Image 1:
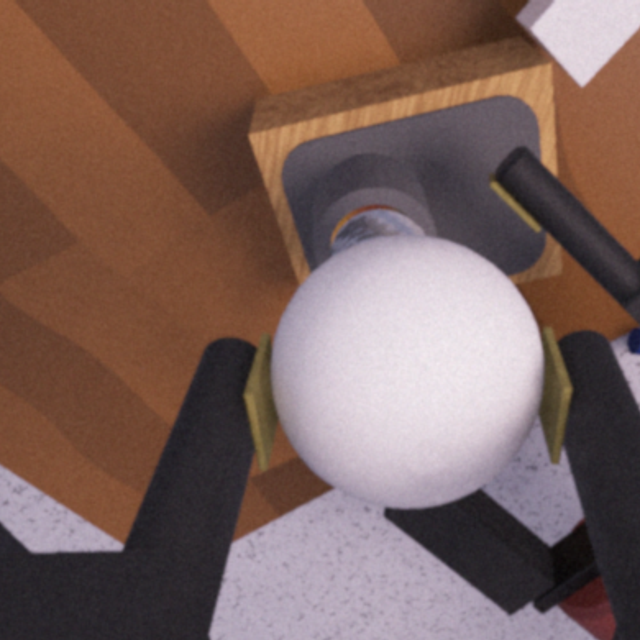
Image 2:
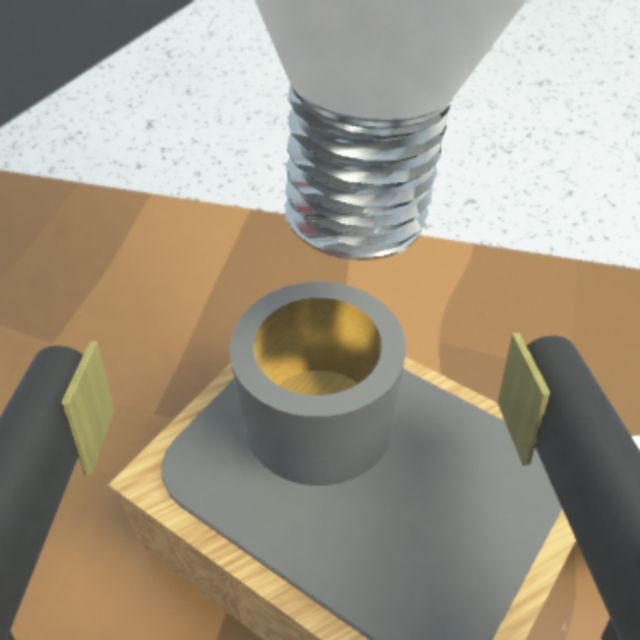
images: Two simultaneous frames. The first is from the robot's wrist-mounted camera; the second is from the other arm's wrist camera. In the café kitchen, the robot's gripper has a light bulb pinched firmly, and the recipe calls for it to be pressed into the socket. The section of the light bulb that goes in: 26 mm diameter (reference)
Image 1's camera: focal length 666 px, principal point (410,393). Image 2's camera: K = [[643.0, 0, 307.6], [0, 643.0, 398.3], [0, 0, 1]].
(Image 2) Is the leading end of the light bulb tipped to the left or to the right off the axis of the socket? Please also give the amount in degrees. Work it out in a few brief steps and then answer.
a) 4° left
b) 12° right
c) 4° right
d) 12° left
Leading end at (354,218)
30 mm back along its center line: (375,46)
If it were straight, that would be at (362,50)
The difference has a component of 14.0 px to the right
At about 6.89 px/mm, that's 14.0 / 6.89 = 2.0 mm
Its rear end leans asin(2.0 / 30) = 4° that way, so its leading end points to the left
So: a

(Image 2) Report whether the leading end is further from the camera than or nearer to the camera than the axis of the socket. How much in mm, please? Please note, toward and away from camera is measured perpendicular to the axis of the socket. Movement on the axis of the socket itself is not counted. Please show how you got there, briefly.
Image 2: leading end at (354,218), socket at (317,343)
Image 1: leading end at (379,255), socket at (376,247)
Let g be the gap along the axis, d the offset away from image 2's camera, and s the offset to the right in image 2
s ≈ 6.8 mm
In image 2 it looks 22.7 mm out along the axis: 0.65 g + 0.76 d - 0.03 s = 22.7
In image 1 it looks 2.0 mm out along the axis: 0.44 g - 0.71 d - 0.55 s = 2.0
Solving: g = 25.9 mm, d = 8.0 mm
So: Further, 8.0 mm

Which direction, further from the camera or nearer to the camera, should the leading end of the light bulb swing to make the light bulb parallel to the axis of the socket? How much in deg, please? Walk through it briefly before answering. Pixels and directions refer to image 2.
Leading end at (354,218)
30 mm back along its center line: (375,46)
If it were straight, that would be at (362,50)
The difference has a component of 4.1 px further from the camera
At about 3.4 px/mm, that's 4.1 / 3.4 = 1.2 mm
Its rear end leans asin(1.2 / 30) = 2° that way, so its leading end points nearer to the camera
So: Further, 2°
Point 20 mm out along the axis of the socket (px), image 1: (381,280)
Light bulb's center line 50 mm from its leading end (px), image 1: (403,354)
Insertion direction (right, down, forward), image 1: [-0.11, -0.62, 0.78]
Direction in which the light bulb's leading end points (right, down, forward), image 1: [-0.13, -0.56, 0.82]
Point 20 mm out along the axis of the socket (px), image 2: (316,272)
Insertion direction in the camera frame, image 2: [0.02, 0.58, 0.81]
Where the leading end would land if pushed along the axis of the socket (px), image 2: (350,315)
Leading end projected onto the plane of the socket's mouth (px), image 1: (372,214)

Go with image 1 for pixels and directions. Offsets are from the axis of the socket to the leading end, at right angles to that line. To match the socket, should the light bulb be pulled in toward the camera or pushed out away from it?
Pushed out
